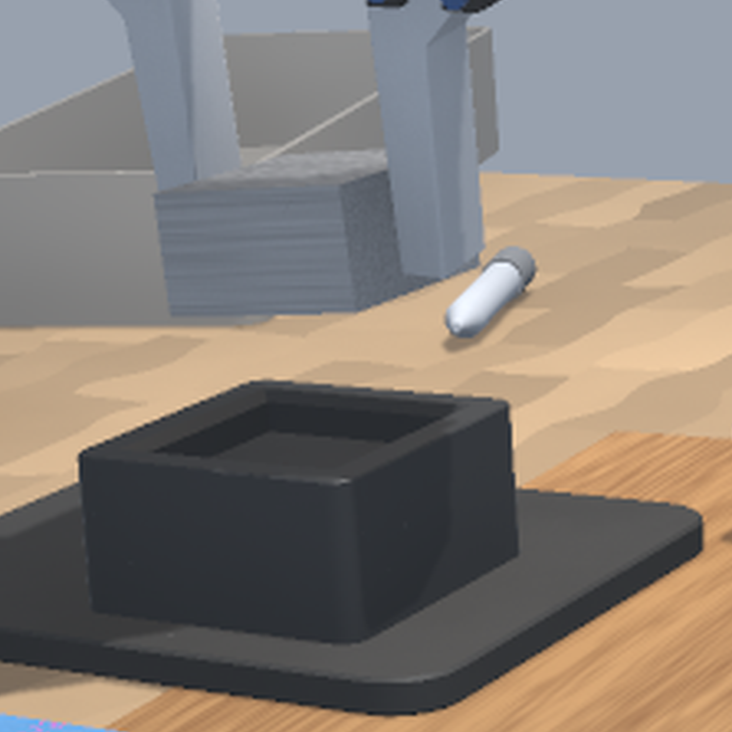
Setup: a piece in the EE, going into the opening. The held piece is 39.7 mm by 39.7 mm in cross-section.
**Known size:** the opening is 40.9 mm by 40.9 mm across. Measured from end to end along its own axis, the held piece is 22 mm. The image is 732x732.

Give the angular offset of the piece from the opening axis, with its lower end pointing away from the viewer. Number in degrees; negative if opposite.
-3

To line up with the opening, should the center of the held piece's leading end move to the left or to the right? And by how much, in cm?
0.7 cm left

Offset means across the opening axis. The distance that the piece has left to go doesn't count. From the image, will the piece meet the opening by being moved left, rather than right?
Yes

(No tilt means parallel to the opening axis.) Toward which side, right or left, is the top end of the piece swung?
left

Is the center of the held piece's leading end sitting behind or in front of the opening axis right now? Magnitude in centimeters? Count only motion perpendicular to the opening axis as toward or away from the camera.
Unclear from this view: somewhere between 0.6 cm in front and 0.5 cm behind. A closer look or another angle would help.

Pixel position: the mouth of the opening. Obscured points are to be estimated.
(296, 427)

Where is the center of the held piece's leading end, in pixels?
(327, 291)

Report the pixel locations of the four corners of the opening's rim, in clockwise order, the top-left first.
(134, 447), (266, 391), (454, 407), (329, 466)

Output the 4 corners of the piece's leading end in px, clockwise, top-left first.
(170, 317), (300, 271), (480, 266), (356, 313)

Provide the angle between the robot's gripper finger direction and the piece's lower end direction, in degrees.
14

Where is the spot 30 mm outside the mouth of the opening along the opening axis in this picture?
(284, 261)

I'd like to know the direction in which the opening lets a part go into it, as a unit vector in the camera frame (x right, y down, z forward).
[0.07, 0.99, 0.13]

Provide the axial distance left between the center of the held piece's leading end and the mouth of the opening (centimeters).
2.4

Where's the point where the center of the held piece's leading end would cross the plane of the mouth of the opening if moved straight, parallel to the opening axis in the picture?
(336, 423)

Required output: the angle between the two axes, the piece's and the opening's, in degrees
5
